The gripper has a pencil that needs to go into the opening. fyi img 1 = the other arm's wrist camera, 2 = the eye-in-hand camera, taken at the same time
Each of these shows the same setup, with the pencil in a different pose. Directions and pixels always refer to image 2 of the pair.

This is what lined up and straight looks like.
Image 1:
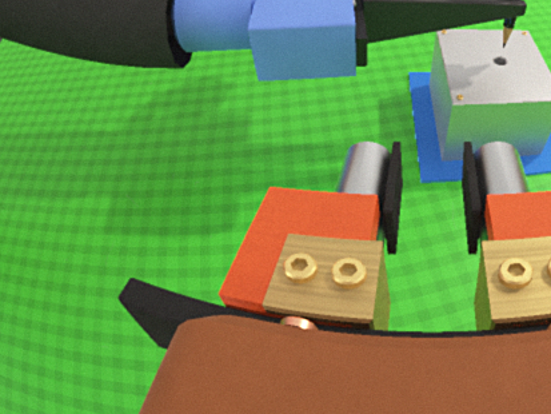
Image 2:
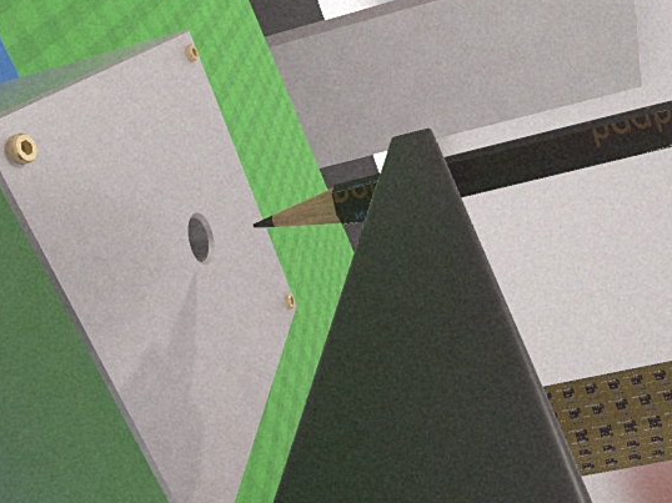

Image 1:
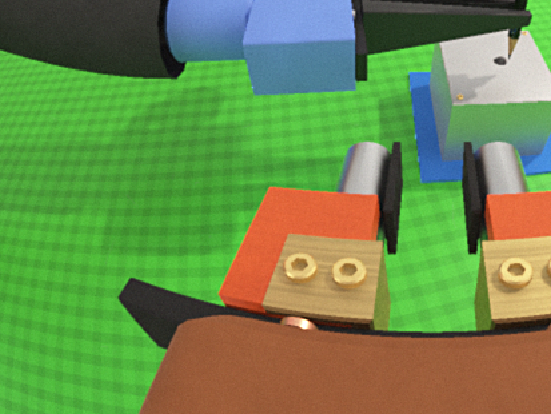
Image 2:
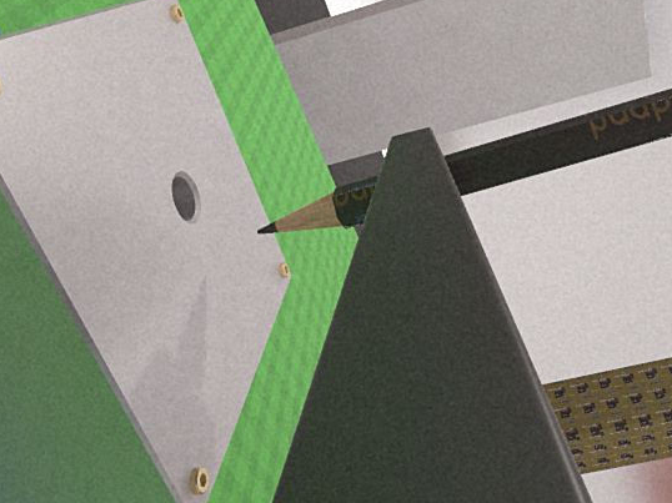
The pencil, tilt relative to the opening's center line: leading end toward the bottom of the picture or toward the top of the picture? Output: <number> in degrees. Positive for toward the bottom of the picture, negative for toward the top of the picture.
2

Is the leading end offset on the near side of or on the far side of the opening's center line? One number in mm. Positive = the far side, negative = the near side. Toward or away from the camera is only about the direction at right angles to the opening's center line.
5

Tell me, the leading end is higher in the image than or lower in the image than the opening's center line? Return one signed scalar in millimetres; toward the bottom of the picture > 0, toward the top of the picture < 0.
11
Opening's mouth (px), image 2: x=187, y=197
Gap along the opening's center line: 11 mm

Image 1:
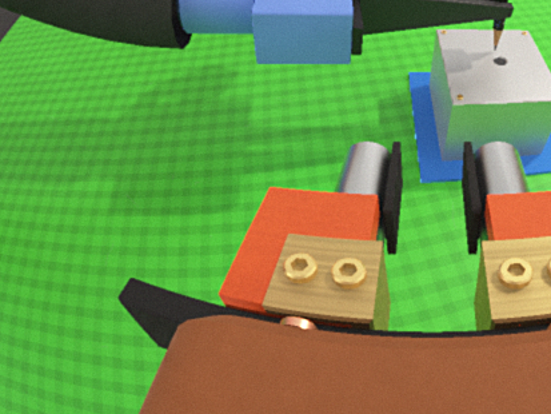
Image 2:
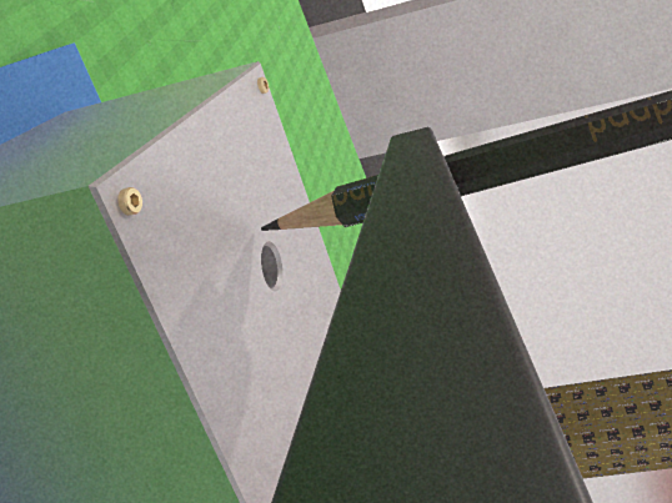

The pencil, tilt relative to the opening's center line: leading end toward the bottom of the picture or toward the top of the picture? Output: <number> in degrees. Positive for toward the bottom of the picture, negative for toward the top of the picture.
3

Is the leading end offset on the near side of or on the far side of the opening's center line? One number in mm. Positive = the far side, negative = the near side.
-6

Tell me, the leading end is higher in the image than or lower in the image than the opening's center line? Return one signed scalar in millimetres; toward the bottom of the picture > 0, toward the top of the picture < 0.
-9
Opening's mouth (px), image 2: x=272, y=266
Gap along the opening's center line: 2 mm

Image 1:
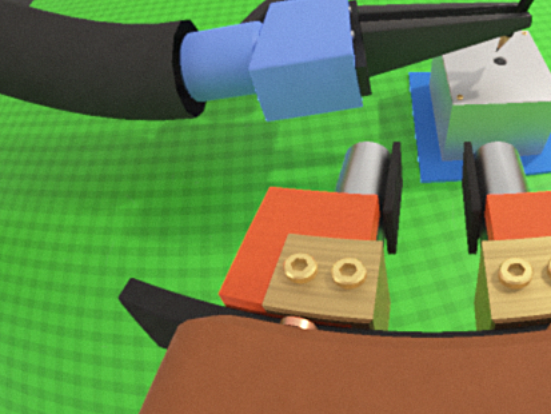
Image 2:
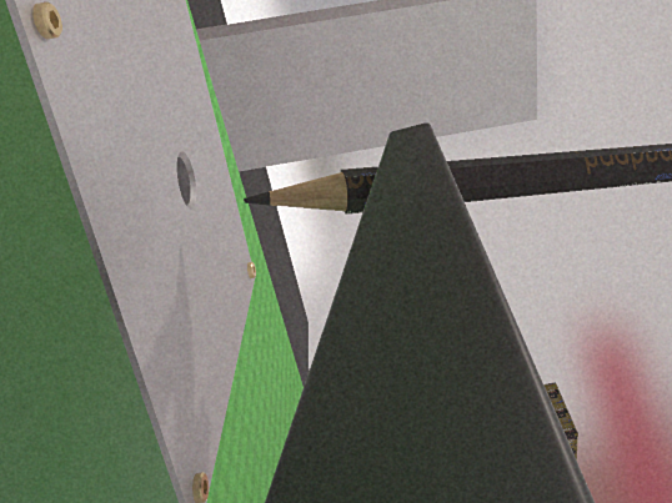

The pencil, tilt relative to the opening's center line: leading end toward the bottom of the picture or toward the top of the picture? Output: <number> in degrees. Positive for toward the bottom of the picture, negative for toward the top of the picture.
-5

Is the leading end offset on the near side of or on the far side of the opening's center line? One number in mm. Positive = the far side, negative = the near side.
-5

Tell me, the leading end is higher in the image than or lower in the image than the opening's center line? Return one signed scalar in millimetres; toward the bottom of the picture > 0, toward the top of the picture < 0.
6
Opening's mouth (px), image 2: x=187, y=180
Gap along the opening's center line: 11 mm
